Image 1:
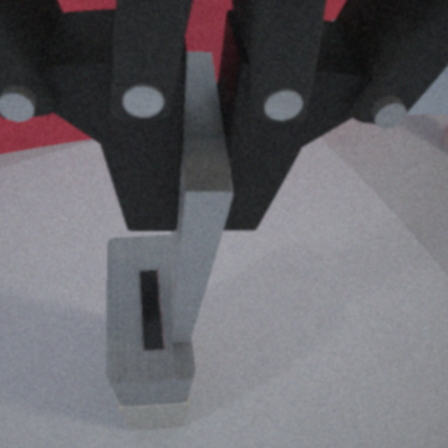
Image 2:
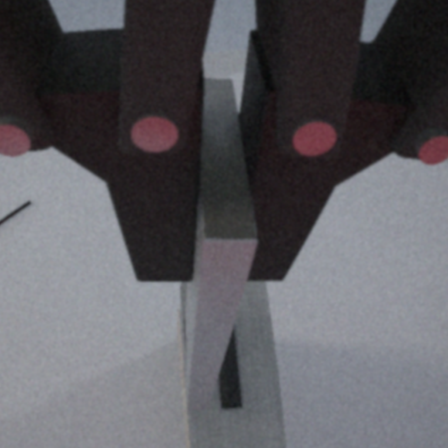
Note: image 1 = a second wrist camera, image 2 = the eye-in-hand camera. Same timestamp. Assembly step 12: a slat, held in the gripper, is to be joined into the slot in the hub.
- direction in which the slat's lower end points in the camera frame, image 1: [0.00, 0.52, 0.85]
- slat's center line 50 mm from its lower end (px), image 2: (206, 276)
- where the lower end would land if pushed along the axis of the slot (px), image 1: (179, 304)
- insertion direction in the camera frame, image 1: [0.00, 0.66, 0.75]
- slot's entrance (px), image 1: (150, 306)
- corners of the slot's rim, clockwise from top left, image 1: (139, 269), (157, 268), (163, 348), (143, 349)
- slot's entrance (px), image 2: (227, 357)
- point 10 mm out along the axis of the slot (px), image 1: (150, 292)

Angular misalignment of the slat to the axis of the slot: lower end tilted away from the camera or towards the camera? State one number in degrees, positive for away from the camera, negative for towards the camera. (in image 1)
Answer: 10

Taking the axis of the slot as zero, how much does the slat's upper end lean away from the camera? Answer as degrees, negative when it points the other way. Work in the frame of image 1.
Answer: -10
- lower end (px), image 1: (179, 298)
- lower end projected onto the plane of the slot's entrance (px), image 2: (195, 361)

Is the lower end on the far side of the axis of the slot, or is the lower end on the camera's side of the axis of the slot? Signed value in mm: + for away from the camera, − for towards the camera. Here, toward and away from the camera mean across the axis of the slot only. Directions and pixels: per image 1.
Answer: 1.1

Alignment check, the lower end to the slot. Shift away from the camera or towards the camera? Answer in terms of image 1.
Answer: towards
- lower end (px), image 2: (196, 359)

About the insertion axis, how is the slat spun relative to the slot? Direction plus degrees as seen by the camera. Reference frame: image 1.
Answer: CW 4°
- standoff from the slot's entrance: 4.6 mm
